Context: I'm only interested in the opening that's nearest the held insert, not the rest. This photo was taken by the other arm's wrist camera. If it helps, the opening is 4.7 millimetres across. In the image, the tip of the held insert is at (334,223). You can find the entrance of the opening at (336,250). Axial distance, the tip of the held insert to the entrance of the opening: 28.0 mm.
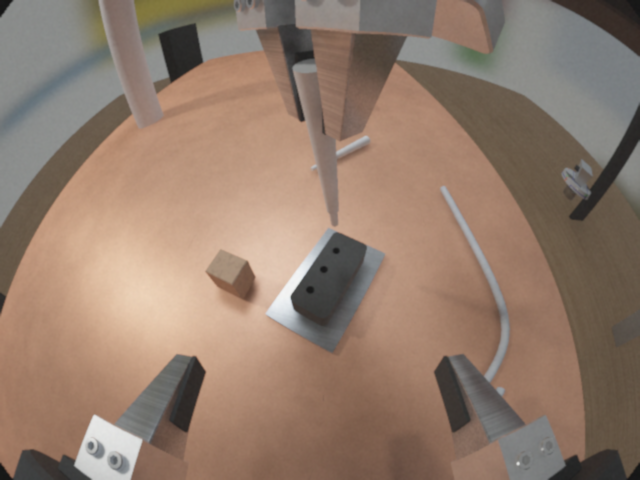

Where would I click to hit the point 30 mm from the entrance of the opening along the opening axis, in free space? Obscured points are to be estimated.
(339,218)
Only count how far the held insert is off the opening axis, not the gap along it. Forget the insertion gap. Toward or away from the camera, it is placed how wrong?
Too much toward the camera
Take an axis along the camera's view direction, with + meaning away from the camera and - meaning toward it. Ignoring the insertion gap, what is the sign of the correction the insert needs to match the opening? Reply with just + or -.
+
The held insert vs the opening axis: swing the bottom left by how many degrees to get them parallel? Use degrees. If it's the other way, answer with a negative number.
5
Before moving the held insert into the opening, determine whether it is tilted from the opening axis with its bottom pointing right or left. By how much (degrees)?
Right, 5 deg
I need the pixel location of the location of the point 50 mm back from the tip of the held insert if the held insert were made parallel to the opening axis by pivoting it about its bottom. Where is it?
(339,137)
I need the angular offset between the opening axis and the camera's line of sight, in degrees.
34 deg
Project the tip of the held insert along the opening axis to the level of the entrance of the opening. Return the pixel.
(332,253)
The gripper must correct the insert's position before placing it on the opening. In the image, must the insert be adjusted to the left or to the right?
To the right
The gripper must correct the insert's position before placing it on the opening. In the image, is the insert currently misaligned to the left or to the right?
To the left
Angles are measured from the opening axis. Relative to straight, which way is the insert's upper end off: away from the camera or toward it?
Its upper end is off toward the camera.
